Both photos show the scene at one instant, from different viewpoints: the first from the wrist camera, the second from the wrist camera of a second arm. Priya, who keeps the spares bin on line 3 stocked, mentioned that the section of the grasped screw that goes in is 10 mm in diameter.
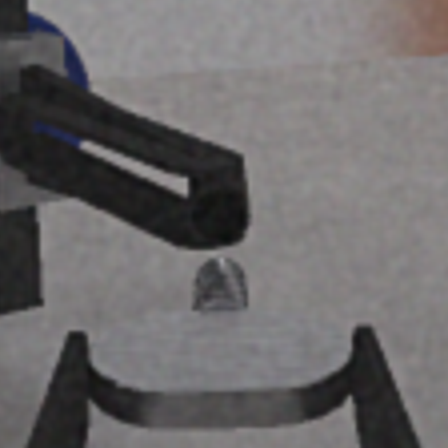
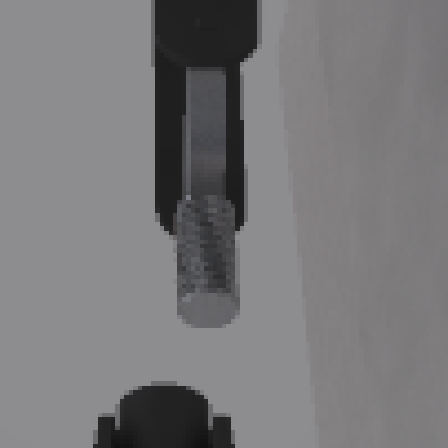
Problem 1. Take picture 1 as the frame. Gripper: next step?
Shift the grasped screw 6.9 mm toward the camera. Then guide it straight in.
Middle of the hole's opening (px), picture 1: (218, 216)
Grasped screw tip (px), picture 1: (220, 280)
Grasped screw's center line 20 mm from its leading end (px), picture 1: (220, 324)
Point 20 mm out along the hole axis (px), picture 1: (218, 248)
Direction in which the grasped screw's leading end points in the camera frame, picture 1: [-0.04, -0.21, 0.98]
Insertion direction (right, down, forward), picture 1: [-0.04, -0.21, 0.98]
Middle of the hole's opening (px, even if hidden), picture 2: (164, 410)
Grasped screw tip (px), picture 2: (208, 311)
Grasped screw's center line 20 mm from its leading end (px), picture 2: (205, 217)
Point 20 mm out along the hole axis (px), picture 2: (164, 302)
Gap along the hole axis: 18.4 mm
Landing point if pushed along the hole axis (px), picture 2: (211, 411)
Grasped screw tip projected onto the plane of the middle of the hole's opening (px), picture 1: (219, 248)
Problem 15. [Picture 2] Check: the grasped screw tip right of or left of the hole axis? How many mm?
6.9 mm right
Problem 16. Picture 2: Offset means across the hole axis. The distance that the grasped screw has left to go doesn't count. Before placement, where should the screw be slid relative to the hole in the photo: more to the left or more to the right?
It should be slid more to the left.
